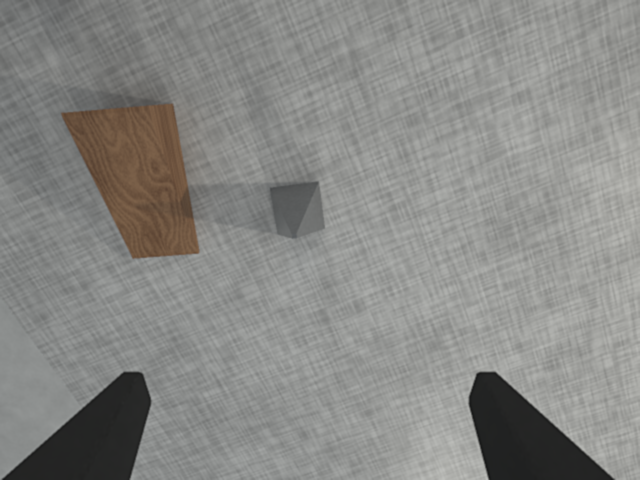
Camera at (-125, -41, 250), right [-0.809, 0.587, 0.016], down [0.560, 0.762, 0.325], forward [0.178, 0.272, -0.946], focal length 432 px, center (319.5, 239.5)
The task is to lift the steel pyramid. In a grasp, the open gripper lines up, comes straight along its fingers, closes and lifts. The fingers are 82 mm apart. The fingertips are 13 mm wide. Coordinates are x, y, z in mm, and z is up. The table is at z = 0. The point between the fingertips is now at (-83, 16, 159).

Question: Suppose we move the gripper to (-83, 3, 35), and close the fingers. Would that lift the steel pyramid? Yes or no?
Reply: Yes

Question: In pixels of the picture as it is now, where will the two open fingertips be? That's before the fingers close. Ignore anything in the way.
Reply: (216, 214) and (376, 215)

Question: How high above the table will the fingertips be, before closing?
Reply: 35 mm

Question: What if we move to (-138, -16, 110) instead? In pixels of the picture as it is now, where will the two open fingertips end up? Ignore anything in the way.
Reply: (261, 132) and (520, 135)

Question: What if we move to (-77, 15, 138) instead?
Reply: (155, 348) and (428, 349)

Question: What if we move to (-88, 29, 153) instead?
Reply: (202, 393) and (502, 393)

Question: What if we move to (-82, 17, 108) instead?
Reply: (196, 298) and (421, 299)
